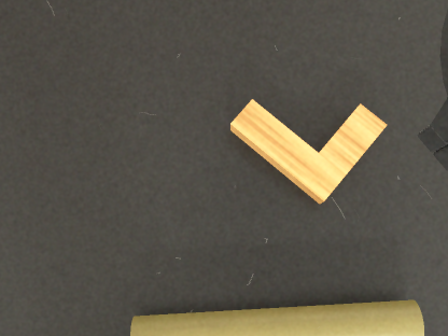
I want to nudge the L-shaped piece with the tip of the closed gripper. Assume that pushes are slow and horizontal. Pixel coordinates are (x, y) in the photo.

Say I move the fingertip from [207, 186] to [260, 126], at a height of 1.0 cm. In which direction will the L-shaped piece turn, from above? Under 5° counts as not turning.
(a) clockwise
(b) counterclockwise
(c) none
a
